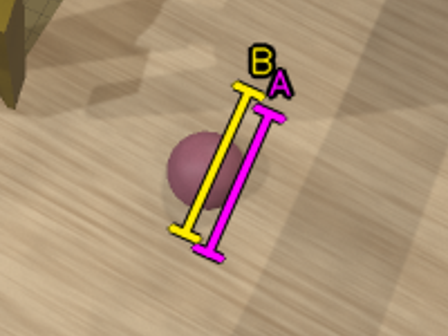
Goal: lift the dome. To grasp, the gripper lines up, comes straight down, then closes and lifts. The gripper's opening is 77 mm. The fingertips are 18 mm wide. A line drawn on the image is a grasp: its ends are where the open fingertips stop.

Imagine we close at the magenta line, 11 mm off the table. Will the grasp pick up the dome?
No.
